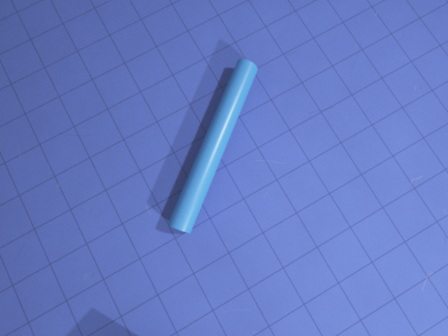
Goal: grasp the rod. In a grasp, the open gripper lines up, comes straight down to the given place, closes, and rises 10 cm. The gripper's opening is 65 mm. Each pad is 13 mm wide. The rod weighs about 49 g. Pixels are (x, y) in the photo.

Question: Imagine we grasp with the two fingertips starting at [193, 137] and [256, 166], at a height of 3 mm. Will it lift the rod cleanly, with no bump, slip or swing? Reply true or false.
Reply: true
